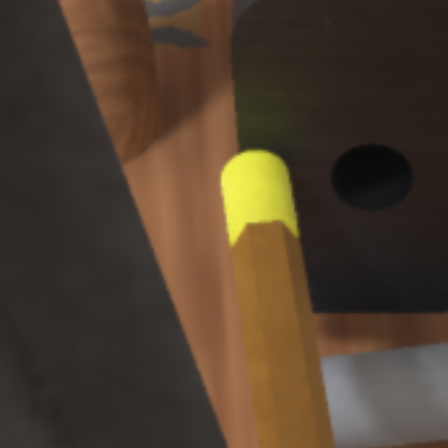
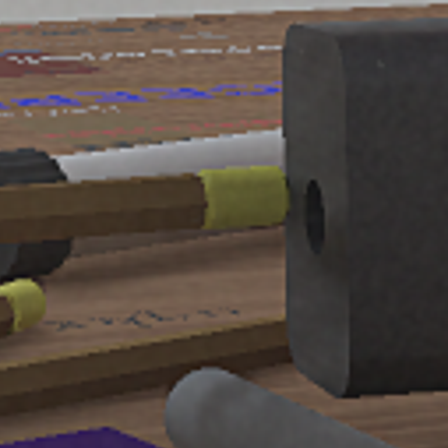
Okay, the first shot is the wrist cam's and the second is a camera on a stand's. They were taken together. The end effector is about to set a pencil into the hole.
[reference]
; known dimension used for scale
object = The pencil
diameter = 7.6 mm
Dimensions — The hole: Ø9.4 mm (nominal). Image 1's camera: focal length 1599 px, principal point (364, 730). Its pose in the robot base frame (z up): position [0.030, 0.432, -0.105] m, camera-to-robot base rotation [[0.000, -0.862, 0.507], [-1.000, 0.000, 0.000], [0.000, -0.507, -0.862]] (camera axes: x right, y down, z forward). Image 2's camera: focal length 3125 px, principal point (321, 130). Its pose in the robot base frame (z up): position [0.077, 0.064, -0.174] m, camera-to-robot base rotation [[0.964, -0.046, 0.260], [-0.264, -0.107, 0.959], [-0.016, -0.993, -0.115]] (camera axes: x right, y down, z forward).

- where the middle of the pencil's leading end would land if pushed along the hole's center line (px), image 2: (287, 193)
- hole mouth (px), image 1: (372, 177)
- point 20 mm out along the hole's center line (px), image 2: (155, 226)

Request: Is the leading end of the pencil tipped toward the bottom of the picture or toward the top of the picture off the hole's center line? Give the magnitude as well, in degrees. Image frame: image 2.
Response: up, 1 deg

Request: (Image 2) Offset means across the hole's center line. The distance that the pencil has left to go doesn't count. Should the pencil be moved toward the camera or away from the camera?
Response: toward the camera

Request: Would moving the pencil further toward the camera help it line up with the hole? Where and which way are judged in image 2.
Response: Yes
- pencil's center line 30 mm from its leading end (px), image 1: (284, 368)

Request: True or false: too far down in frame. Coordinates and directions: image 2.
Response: False

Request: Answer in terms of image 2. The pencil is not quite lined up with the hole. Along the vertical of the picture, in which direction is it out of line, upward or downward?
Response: Upward
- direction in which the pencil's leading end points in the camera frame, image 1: [-0.14, -0.85, 0.50]
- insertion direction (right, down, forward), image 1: [0.00, -0.86, 0.51]
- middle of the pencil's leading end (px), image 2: (283, 194)
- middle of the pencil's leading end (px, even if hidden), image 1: (254, 172)
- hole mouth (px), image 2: (314, 217)
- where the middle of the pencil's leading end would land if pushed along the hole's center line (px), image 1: (254, 169)

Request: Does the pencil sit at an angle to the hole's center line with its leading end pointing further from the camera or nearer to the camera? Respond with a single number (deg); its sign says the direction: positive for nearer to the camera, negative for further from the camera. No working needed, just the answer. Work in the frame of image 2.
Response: -8

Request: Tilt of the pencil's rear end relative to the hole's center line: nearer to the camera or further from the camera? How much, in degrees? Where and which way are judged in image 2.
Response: nearer, 8 deg
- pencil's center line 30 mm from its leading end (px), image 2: (58, 210)
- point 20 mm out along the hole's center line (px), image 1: (372, 305)

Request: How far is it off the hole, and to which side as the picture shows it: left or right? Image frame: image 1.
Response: 13 mm to the left

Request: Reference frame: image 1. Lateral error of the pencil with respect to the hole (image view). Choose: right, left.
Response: Left
